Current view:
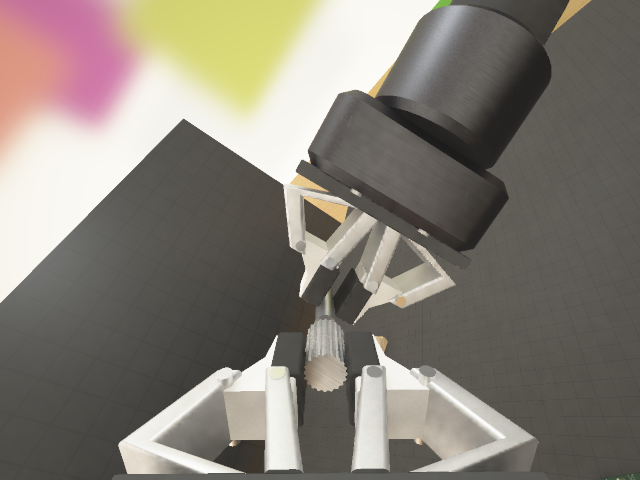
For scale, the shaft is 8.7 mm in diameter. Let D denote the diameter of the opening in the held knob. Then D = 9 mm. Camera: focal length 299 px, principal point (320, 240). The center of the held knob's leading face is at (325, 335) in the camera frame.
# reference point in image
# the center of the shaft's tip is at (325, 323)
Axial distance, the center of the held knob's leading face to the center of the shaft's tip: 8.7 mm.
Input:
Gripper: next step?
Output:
It's lined up and straight, so push it straight on.
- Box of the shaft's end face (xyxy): [315, 314, 335, 332]
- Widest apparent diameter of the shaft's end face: 20 px
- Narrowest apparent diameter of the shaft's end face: 18 px
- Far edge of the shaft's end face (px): (325, 332)
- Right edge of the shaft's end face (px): (335, 323)
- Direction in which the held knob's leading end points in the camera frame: [0.01, -0.25, 0.97]
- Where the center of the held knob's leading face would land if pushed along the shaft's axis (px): (325, 323)
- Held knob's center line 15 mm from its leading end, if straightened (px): (325, 358)
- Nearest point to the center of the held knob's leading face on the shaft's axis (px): (325, 335)
